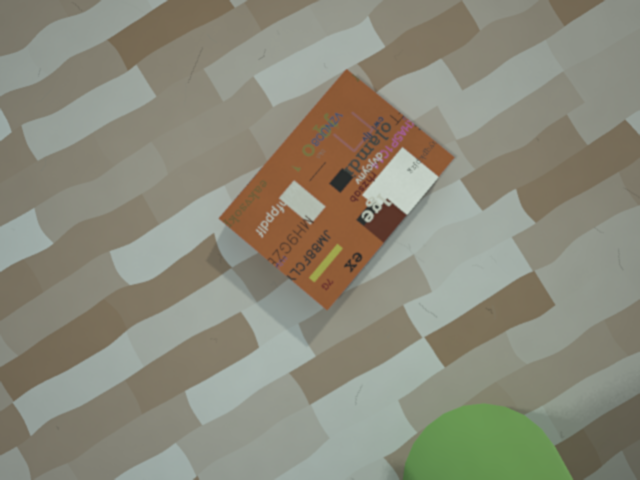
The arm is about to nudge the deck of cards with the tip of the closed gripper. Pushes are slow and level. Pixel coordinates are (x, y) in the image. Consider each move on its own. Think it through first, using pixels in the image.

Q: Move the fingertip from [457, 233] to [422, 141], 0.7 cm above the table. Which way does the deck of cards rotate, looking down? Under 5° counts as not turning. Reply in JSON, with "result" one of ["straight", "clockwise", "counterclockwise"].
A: Center of mass: [336, 191]
Looking along the push, its line passes 4.5 cm right of the center of mass.
Pushing on the right turns it counterclockwise.
Answer: {"result": "counterclockwise"}

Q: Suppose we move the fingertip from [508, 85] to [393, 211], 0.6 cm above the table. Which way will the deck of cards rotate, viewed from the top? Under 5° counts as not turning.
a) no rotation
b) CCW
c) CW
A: Center of mass: [336, 191]
Looking along the push, its line passes 2.5 cm left of the center of mass.
Pushing on the left turns it clockwise.
Answer: c

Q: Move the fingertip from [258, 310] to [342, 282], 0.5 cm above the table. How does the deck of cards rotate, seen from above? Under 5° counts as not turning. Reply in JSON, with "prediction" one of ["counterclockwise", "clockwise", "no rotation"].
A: Center of mass: [336, 191]
Looking along the push, its line passes 4.0 cm right of the center of mass.
Pushing on the right turns it counterclockwise.
Answer: {"prediction": "counterclockwise"}

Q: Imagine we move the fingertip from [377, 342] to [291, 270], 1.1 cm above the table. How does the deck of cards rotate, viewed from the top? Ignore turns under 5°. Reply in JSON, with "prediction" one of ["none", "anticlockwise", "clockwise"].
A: Center of mass: [336, 191]
Looking along the push, its line passes 4.0 cm left of the center of mass.
Pushing on the left turns it clockwise.
Answer: {"prediction": "clockwise"}

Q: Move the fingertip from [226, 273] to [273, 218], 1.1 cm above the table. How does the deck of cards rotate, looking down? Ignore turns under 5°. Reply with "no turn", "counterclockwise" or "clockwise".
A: Center of mass: [336, 191]
Looking along the push, its line passes 1.3 cm left of the center of mass.
Pushing on the left turns it clockwise.
Answer: clockwise

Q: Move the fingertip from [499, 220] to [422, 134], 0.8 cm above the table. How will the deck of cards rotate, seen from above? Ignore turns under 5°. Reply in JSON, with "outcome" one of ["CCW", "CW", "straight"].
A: Center of mass: [336, 191]
Looking along the push, its line passes 4.7 cm right of the center of mass.
Pushing on the right turns it counterclockwise.
Answer: {"outcome": "CCW"}
